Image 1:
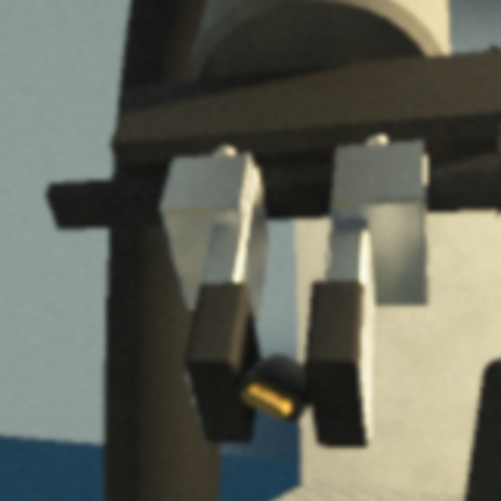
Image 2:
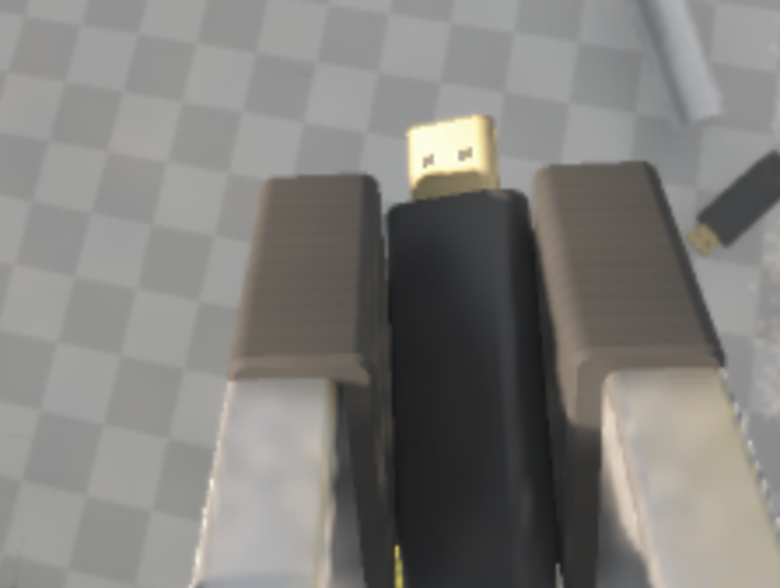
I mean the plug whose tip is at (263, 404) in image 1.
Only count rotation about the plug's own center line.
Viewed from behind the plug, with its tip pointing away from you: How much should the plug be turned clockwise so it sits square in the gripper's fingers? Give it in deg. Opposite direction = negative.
27.3

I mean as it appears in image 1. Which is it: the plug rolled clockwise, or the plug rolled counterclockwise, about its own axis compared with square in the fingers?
Clockwise

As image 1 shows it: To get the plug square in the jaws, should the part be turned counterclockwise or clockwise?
Counterclockwise

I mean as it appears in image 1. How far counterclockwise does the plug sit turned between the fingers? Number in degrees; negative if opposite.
-27.3

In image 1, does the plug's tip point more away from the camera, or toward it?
Toward
